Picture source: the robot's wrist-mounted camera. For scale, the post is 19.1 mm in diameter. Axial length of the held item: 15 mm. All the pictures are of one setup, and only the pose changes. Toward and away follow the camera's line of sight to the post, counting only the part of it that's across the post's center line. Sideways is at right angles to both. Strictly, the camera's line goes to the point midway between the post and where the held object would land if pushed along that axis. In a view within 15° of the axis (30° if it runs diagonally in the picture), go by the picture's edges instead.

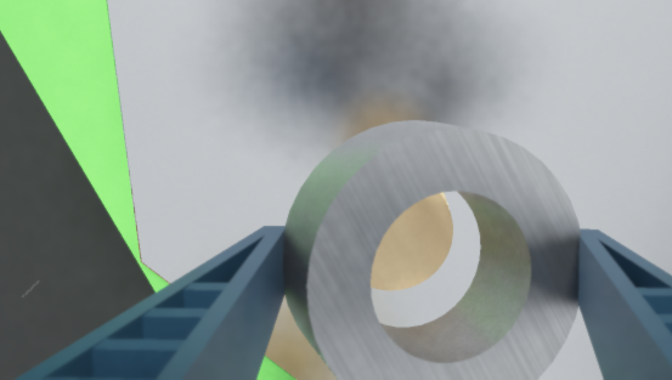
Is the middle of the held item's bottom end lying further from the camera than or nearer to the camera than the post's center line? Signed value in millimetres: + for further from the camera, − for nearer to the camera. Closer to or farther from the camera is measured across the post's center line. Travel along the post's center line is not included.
-4.4
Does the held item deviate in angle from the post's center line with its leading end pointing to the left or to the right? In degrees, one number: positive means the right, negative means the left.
-17

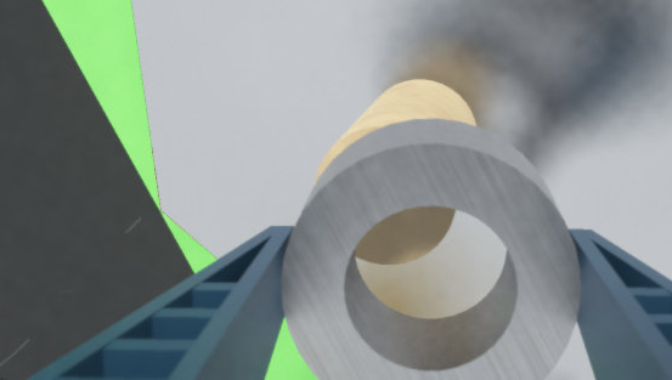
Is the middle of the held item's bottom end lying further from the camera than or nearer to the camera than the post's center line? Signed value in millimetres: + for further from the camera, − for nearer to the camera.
+2.1
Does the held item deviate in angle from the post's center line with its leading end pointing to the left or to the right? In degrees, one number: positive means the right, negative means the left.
-6

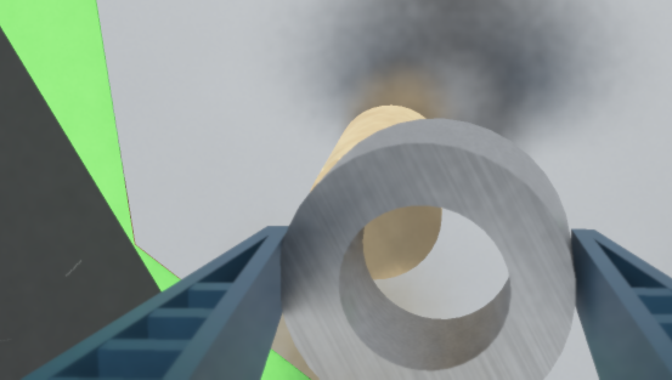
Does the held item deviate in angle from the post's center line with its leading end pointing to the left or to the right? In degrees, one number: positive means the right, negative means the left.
+5

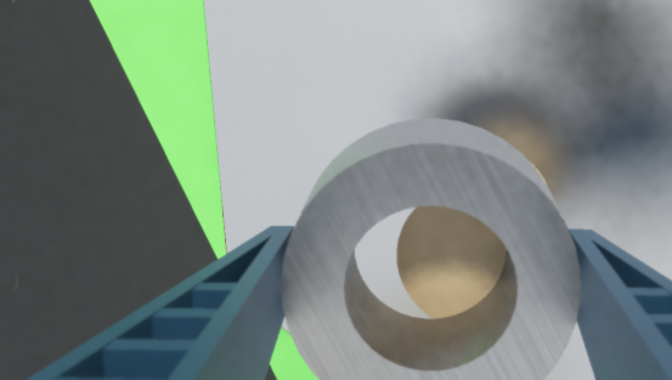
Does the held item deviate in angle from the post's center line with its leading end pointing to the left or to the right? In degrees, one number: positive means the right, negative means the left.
-11

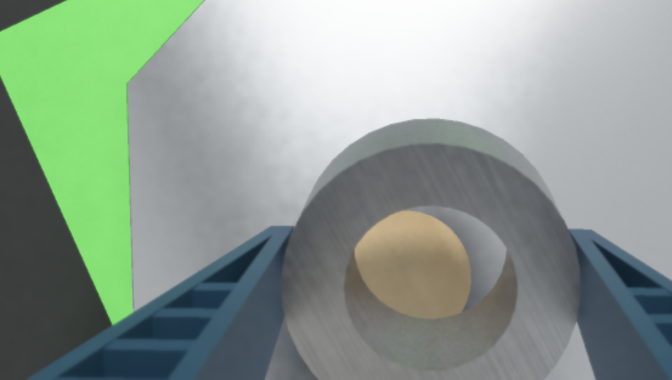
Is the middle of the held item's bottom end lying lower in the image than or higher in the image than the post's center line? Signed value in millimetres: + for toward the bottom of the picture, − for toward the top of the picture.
-4.1
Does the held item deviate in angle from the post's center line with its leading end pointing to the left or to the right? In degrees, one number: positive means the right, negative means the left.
+2
